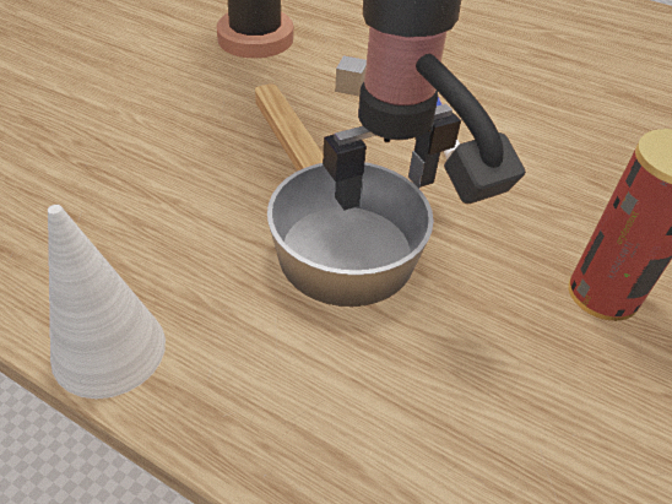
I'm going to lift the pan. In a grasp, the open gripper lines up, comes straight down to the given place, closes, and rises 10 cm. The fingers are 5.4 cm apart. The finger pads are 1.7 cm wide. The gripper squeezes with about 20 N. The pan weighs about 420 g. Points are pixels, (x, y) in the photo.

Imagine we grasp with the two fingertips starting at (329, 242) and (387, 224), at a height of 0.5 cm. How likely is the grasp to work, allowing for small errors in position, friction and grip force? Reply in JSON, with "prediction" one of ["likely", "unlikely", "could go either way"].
{"prediction": "unlikely"}
